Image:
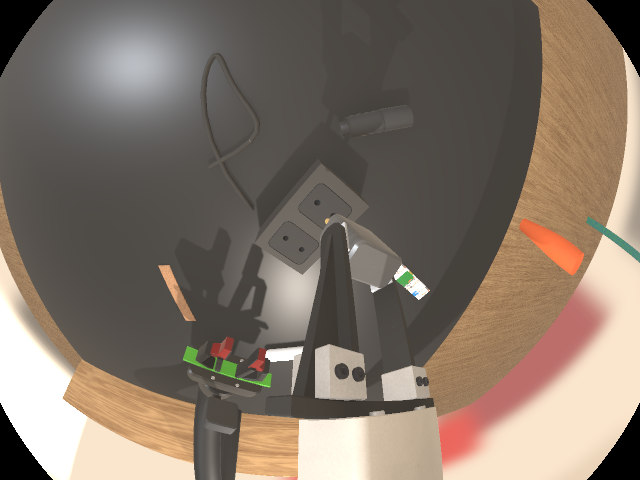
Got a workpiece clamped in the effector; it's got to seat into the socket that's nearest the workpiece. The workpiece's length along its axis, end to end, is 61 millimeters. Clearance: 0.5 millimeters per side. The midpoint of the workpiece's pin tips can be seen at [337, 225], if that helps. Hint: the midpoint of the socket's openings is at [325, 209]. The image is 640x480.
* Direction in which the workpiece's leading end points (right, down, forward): [-0.26, -0.42, 0.87]
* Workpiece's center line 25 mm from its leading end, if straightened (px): [343, 241]

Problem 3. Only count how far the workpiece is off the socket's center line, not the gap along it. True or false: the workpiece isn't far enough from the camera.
False

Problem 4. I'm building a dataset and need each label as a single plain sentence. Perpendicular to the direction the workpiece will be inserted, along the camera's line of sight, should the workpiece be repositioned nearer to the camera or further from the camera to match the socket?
It should be repositioned nearer to the camera.

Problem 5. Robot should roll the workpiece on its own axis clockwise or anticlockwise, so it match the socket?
clockwise

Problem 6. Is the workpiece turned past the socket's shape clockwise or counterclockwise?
counterclockwise

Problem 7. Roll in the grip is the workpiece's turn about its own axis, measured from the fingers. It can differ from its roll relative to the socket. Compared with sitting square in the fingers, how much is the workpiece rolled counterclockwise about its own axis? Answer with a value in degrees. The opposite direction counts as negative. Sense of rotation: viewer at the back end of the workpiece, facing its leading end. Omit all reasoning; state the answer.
10

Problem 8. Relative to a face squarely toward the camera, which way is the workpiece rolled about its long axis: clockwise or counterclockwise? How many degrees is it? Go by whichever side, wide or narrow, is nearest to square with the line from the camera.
20° counterclockwise

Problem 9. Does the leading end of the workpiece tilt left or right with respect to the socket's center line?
Left

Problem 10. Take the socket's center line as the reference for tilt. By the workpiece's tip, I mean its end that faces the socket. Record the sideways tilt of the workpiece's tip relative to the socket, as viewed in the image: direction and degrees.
Left, 10°
